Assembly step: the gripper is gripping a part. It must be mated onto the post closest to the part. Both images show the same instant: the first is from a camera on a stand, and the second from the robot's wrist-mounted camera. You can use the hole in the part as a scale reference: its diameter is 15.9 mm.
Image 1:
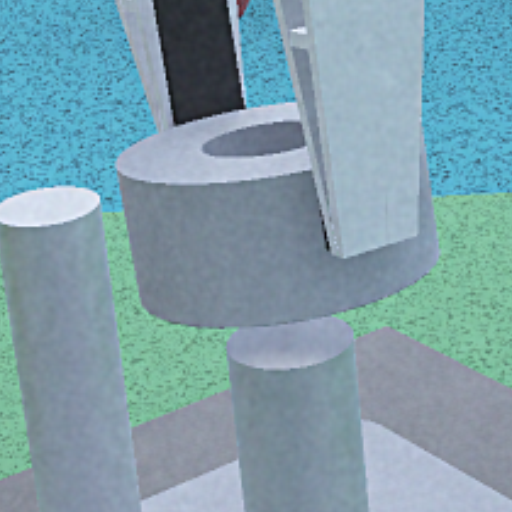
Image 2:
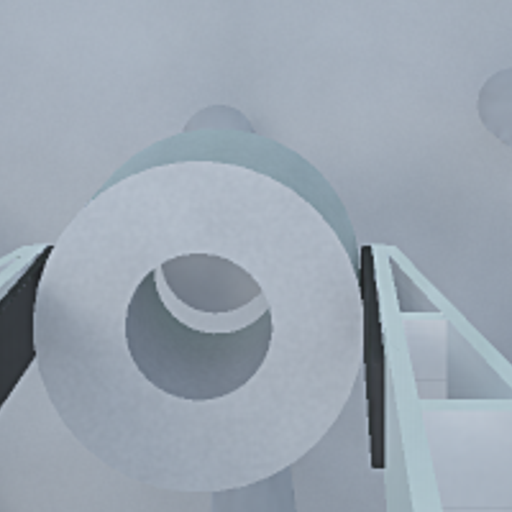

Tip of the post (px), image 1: x=290, y=340
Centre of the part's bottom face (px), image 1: x=290, y=274
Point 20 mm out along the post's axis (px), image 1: x=274, y=184
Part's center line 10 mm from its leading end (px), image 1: x=277, y=193
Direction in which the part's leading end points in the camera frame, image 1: [0.13, 0.96, 0.24]
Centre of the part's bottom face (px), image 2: x=217, y=270
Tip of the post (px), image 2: x=218, y=255
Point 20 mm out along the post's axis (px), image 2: x=218, y=316
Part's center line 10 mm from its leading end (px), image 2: x=206, y=302
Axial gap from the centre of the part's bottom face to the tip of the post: 8.3 mm
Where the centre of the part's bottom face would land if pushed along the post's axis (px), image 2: x=217, y=248
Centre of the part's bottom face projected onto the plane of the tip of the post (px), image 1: x=297, y=337
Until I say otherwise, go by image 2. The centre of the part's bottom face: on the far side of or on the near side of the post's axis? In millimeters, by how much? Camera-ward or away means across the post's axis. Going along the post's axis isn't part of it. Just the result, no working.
1.0 mm to the near side
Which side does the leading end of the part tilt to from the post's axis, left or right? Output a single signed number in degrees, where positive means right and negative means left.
7
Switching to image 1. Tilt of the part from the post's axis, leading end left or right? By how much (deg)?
3° right
